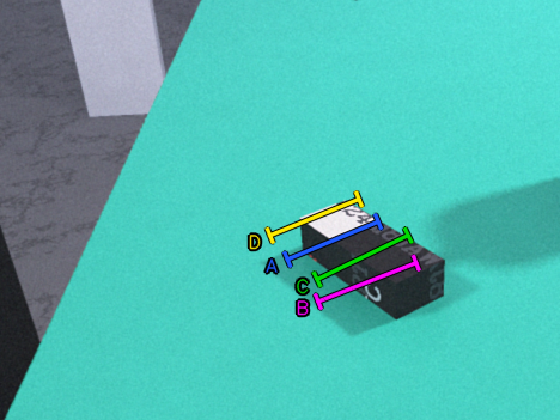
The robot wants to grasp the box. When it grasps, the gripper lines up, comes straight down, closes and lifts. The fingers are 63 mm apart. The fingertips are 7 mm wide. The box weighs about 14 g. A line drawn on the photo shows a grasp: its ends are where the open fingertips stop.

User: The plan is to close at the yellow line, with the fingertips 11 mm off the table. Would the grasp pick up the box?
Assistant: No
